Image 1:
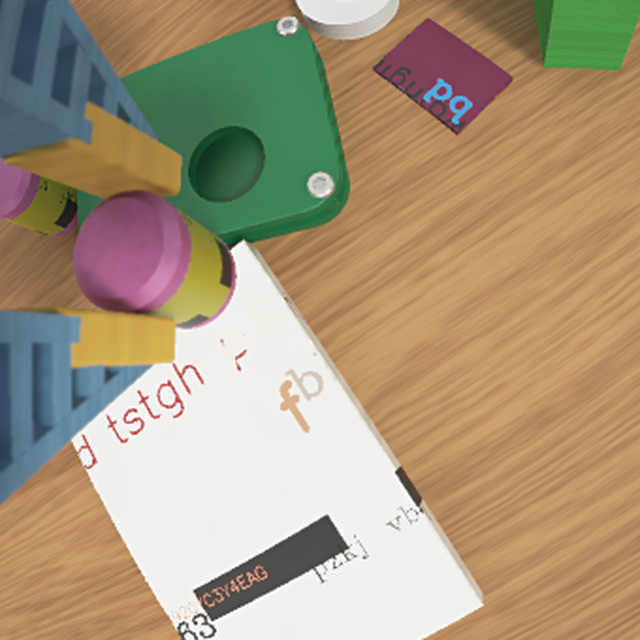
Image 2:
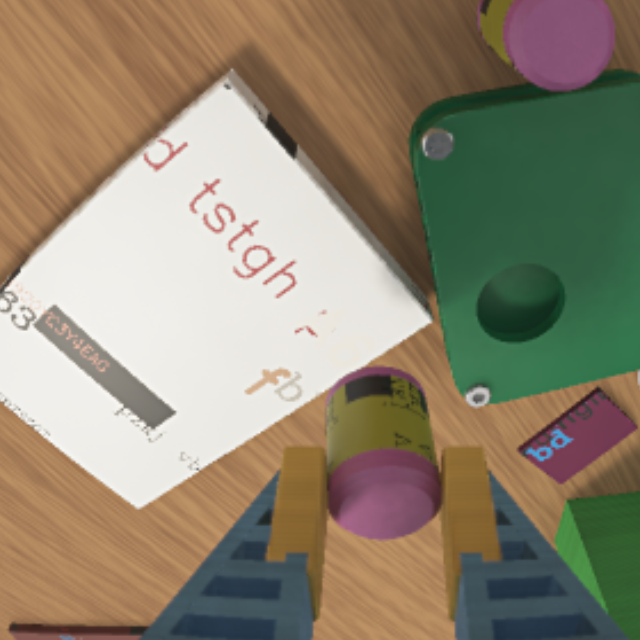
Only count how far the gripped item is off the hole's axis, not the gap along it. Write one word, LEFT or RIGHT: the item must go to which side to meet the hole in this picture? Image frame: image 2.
RIGHT
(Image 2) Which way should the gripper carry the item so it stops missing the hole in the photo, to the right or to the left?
It should carry it to the right.
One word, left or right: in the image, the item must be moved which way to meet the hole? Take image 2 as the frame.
right
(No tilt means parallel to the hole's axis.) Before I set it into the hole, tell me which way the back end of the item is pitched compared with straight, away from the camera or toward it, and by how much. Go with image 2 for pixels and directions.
Away from the camera by 3°
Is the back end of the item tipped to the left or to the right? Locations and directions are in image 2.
left
